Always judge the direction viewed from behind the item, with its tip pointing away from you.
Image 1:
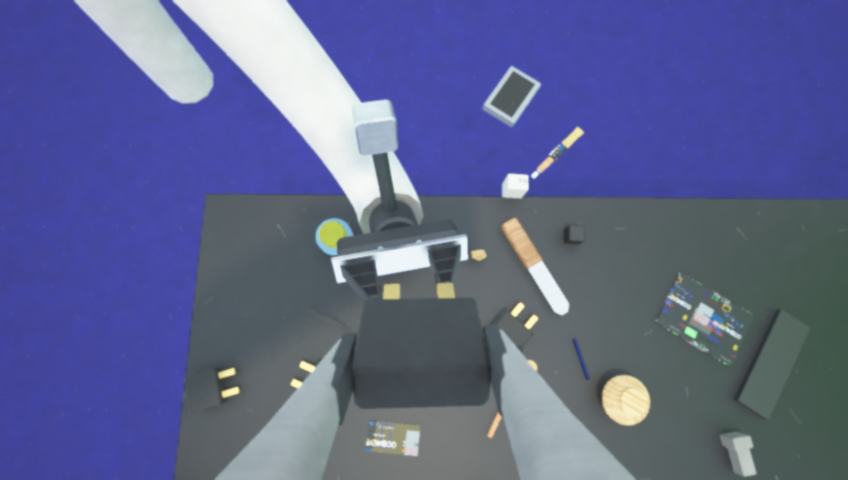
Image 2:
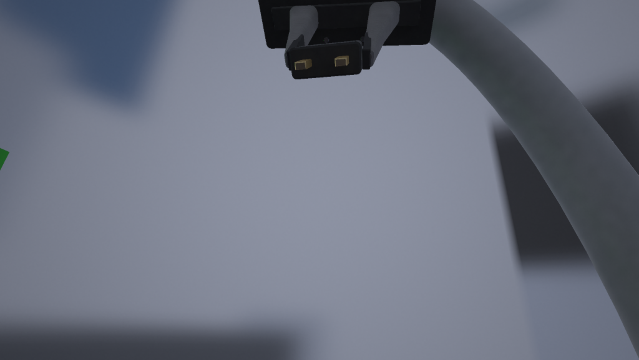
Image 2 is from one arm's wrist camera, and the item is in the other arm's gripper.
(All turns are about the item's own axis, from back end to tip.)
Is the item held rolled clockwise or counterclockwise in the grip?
clockwise
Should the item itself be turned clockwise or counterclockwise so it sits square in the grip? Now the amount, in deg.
counterclockwise, 3.8°
